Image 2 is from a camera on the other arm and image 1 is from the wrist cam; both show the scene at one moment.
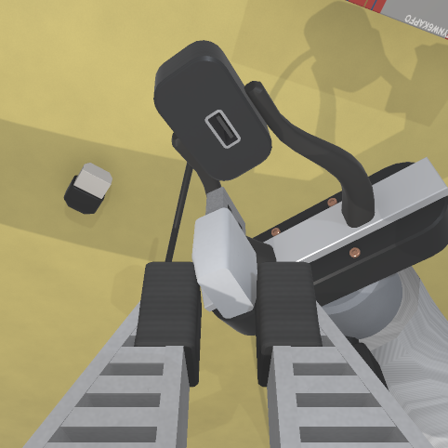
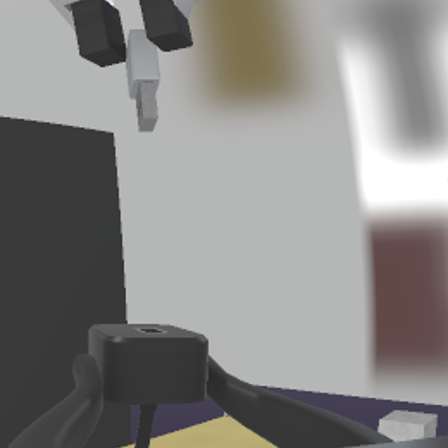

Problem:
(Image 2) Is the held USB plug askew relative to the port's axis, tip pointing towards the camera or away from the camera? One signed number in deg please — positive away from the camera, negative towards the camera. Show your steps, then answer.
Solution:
If it were straight, the held USB plug would be seen about 106° from end-on
It's seen about 112° from end-on
Its rear end leans 112 - 106 = 6° away from the camera, so its tip points towards the camera
=> -6
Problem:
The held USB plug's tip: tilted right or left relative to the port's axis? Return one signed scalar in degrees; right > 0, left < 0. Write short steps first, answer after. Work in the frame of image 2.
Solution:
Tip at (148, 125)
30 mm back along its center line: (138, 40)
If it were straight, that would be at (143, 35)
The difference has a component of 5.3 px left
At about 3.18 px/mm, that's 5.3 / 3.18 = 1.7 mm
Its rear end leans asin(1.7 / 30) = 3° that way, so its tip points right
=> +3
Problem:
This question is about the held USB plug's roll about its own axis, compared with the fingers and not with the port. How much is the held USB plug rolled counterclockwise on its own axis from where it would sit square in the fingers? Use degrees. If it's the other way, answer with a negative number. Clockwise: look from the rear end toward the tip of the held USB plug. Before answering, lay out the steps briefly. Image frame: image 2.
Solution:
Across its tip, its midline runs from (140, 125) to (155, 125)
Square in the fingers, that would run from (141, 126) to (155, 123)
So it's rolled about 27° counterclockwise
=> +27
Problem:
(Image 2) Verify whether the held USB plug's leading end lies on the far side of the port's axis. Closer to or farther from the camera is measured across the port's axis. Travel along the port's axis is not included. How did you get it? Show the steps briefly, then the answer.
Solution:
Image 2: tip at (148, 125), port at (150, 330)
Image 1: tip at (226, 208), port at (223, 129)
Let g be the gap along the axis, d the offset away from image 2's camera, and s the offset to the right in image 2
s ≈ -0.1 mm
In image 2 it looks 61.1 mm out along the axis: 1.0 g + 0.08 d = 61.1
In image 1 it looks 18.3 mm out along the axis: 0.46 g - 0.87 d - 0.17 s = 18.3
Solving: g = 60.2 mm, d = 10.8 mm
=> yes
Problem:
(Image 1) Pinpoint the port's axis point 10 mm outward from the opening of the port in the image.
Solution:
(225, 143)
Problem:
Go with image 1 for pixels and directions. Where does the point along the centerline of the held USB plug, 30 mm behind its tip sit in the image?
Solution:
(226, 292)
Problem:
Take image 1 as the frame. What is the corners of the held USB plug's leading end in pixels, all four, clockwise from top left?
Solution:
(206, 193), (223, 185), (245, 223), (229, 230)
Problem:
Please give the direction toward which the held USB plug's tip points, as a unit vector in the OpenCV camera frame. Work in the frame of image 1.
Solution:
[0.00, -0.63, 0.77]
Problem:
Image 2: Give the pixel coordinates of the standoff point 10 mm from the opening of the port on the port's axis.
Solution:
(151, 294)
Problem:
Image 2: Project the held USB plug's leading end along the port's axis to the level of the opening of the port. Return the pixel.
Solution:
(150, 327)
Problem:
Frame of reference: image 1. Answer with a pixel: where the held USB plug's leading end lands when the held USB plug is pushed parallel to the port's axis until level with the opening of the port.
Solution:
(212, 102)
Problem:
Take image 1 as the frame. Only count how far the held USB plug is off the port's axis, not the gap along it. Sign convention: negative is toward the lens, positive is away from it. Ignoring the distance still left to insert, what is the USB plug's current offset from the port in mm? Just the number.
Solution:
-10.5
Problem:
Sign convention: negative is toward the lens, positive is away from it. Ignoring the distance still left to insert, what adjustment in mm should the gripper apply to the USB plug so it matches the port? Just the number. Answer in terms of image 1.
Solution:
10.5
